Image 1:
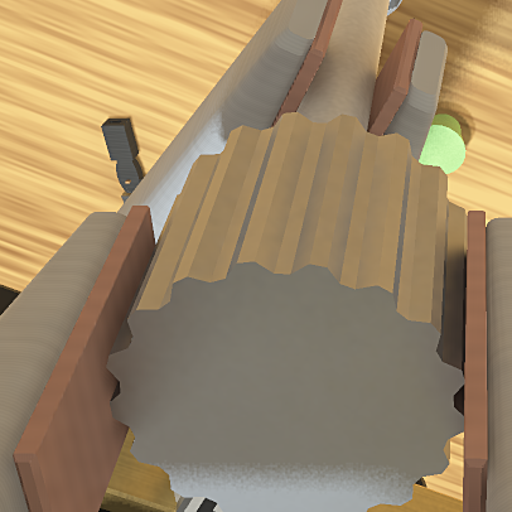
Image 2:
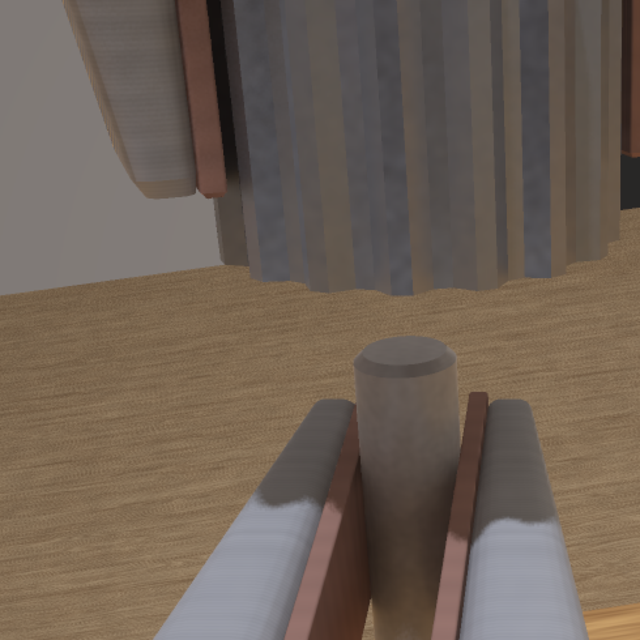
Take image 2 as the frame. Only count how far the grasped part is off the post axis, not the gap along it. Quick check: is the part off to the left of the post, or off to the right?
It's off to the right.

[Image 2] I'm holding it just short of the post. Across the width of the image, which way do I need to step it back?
To the left.

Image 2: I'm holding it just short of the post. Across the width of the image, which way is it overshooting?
To the right.

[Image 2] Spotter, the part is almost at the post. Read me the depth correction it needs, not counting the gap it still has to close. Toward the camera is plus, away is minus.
-2.2 mm
